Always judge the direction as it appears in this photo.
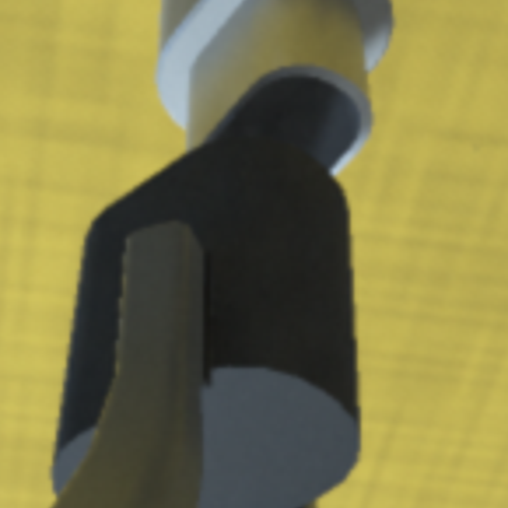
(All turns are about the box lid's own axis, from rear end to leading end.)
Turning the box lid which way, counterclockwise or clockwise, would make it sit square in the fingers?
clockwise
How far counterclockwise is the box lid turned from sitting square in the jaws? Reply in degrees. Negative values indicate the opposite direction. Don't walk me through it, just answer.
+21.9
